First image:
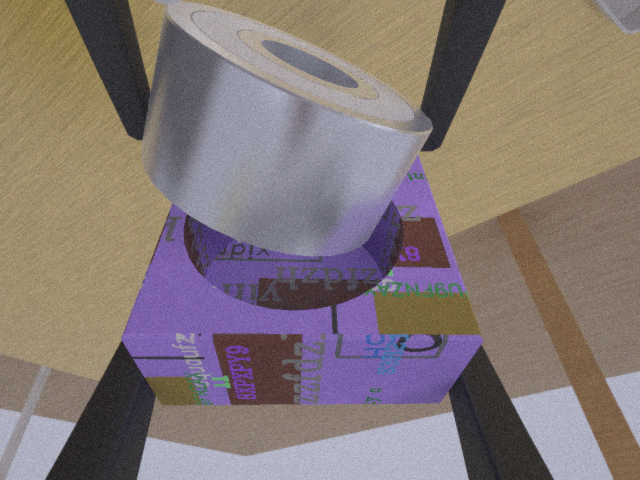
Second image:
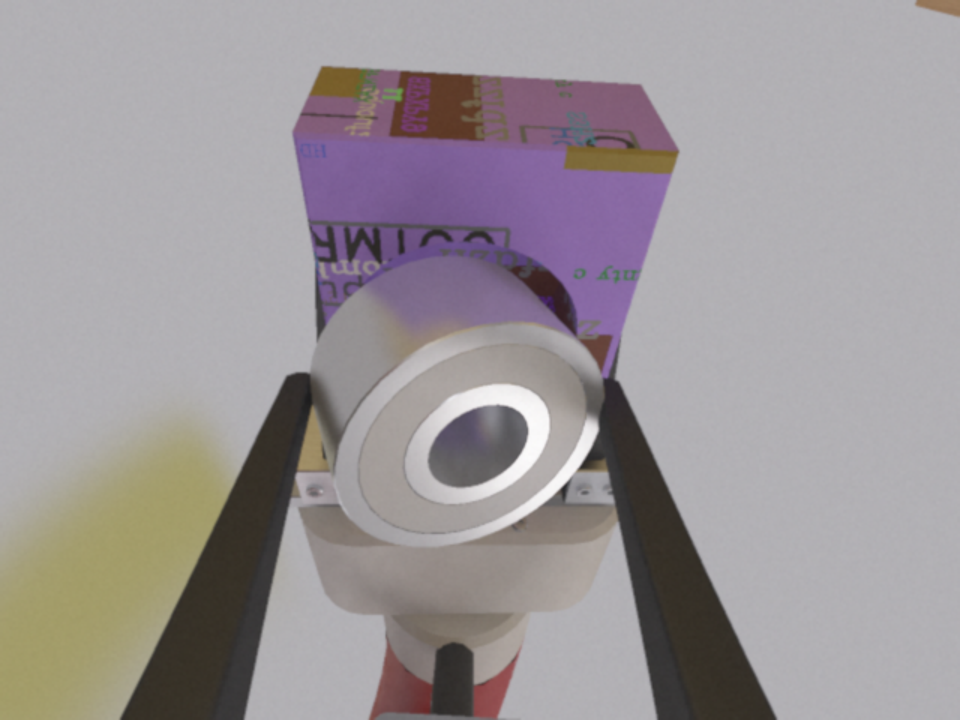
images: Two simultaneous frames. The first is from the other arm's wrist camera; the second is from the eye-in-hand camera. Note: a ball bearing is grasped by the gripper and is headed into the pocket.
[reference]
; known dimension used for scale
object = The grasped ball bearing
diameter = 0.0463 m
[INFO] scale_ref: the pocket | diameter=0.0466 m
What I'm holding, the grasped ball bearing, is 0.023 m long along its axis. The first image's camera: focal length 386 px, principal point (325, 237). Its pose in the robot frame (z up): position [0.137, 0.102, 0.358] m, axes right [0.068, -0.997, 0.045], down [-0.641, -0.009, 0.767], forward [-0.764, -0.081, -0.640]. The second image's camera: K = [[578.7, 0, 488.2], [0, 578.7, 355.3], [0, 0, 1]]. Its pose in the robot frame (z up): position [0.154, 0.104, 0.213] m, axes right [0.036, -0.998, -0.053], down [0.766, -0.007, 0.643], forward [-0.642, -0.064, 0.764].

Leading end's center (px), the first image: (268, 177)
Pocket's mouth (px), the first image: (296, 219)
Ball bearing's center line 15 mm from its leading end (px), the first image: (295, 107)
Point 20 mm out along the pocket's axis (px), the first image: (297, 137)
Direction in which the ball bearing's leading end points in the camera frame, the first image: [-0.39, 0.77, 0.51]
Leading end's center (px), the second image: (435, 368)
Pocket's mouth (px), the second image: (463, 337)
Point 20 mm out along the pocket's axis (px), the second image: (464, 414)
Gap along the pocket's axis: 9.9 mm
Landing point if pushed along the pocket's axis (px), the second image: (436, 332)
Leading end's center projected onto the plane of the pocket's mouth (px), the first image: (270, 214)

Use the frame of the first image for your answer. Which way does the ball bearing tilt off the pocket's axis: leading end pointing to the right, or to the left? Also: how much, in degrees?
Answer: 20° left

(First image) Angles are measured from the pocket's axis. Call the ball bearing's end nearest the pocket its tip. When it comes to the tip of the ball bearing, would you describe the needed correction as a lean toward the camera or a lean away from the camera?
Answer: Away

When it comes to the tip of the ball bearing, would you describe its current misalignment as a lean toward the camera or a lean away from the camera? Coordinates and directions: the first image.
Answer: Toward

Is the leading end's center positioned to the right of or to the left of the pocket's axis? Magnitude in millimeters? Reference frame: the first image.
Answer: 5.5 mm left

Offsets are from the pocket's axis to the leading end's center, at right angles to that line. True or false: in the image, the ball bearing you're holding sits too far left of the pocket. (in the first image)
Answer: True

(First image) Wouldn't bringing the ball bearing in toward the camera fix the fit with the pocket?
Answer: Yes

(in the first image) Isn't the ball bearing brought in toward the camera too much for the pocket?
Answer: No

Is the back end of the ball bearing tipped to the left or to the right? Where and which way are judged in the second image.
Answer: right

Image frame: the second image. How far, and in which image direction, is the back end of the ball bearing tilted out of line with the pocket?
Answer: 20° to the right
